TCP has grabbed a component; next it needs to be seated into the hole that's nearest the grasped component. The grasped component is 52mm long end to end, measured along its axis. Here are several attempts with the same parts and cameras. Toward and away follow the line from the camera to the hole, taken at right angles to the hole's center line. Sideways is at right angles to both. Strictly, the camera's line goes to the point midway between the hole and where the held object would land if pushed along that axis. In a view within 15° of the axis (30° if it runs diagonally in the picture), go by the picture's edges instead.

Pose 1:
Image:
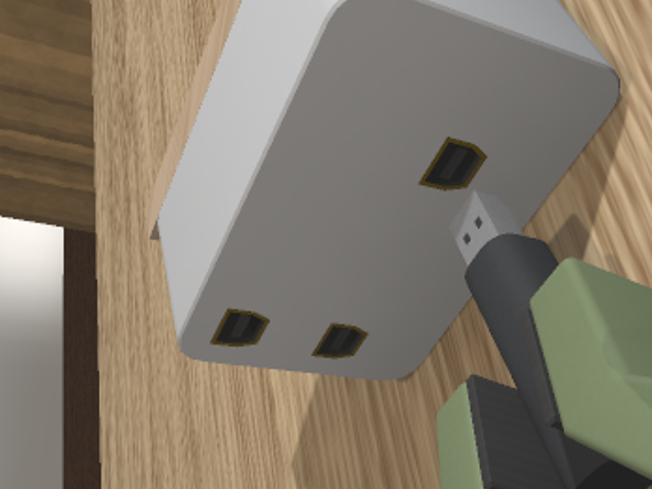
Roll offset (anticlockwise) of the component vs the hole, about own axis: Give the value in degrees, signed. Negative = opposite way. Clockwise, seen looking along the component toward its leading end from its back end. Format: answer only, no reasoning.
0
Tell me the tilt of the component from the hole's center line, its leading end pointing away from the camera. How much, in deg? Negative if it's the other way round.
0
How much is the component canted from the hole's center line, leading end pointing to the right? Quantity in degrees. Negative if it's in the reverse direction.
0
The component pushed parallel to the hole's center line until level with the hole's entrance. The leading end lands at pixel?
[454, 166]
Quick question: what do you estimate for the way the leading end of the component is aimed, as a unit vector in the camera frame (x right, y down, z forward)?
[-0.23, -0.75, 0.62]

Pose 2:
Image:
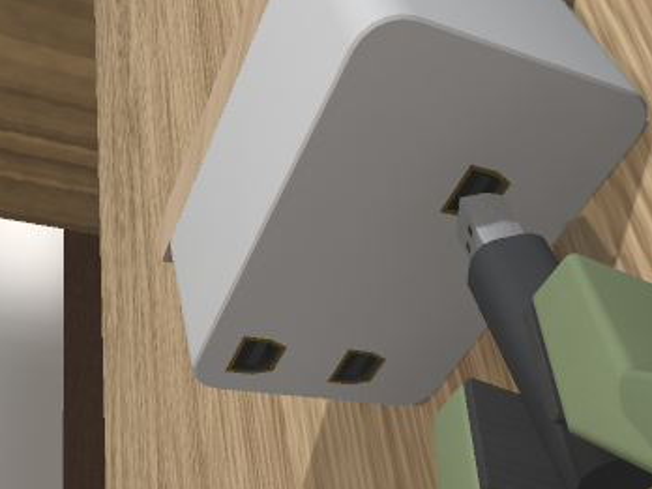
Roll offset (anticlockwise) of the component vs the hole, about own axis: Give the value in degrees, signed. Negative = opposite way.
28
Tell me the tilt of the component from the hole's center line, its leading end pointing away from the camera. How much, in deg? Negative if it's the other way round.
0
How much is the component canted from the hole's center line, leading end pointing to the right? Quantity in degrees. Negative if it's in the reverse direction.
0
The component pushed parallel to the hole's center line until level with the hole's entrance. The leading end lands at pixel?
[467, 191]
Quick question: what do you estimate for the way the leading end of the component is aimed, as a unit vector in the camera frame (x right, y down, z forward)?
[-0.23, -0.75, 0.62]

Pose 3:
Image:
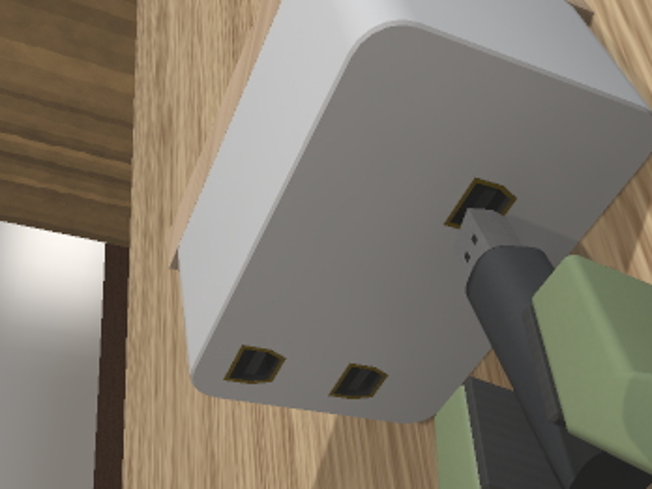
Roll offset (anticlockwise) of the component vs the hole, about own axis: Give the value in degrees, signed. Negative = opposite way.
11
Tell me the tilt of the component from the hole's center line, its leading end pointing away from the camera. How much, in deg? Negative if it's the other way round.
3
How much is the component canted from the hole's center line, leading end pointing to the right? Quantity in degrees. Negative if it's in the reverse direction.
-3
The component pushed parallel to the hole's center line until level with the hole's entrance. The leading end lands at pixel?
[477, 223]
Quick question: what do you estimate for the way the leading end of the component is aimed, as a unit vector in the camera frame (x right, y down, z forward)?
[-0.21, -0.68, 0.70]

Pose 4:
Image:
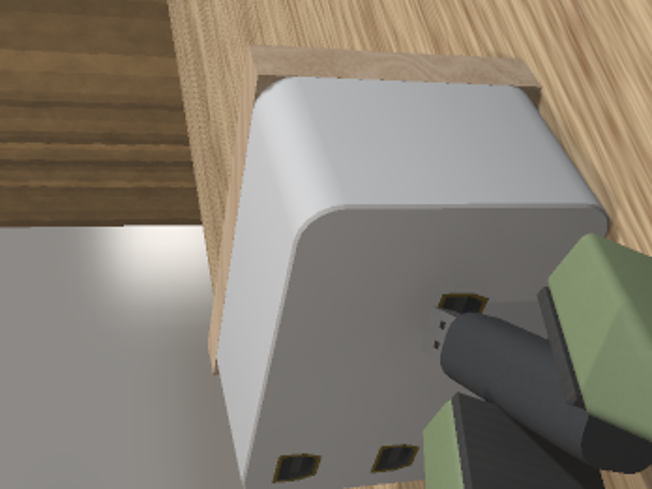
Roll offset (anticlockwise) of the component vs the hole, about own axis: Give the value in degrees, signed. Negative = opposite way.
-14
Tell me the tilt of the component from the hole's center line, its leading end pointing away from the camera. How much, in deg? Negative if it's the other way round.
30
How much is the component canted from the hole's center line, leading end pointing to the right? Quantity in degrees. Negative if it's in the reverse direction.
-18
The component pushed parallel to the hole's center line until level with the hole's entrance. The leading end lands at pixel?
[439, 320]
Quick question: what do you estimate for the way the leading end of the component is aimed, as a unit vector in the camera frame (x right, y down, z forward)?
[-0.30, -0.24, 0.92]

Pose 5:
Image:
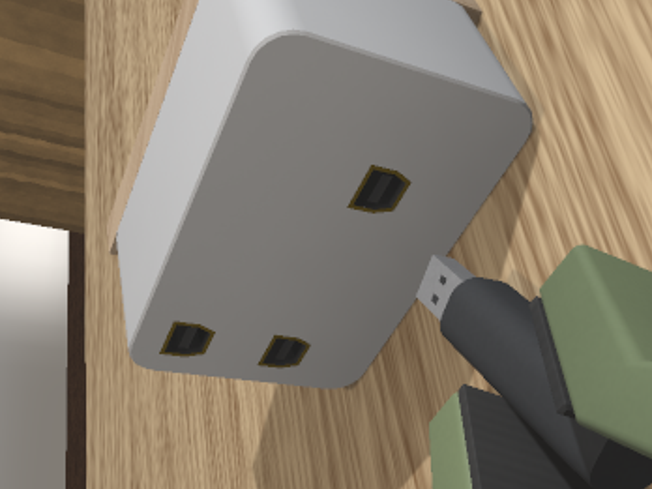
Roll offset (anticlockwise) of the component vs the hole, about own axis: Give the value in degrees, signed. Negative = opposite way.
0
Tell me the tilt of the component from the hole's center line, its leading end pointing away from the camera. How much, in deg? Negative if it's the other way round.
13
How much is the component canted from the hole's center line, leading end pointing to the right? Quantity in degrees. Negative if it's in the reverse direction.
-14
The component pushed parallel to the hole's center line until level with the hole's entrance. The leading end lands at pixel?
[405, 197]
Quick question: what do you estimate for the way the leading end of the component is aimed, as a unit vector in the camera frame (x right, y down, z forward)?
[-0.36, -0.49, 0.80]

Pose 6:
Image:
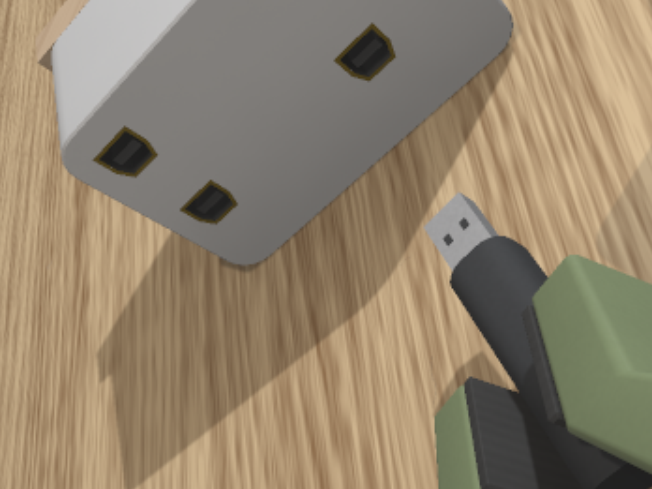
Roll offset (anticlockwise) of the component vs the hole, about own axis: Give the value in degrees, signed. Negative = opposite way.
4
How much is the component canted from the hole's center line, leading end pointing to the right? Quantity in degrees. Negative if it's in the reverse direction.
-6
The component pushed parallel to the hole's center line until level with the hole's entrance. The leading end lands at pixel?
[372, 58]
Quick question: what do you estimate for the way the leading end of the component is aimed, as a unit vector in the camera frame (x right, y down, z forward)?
[-0.36, -0.72, 0.59]
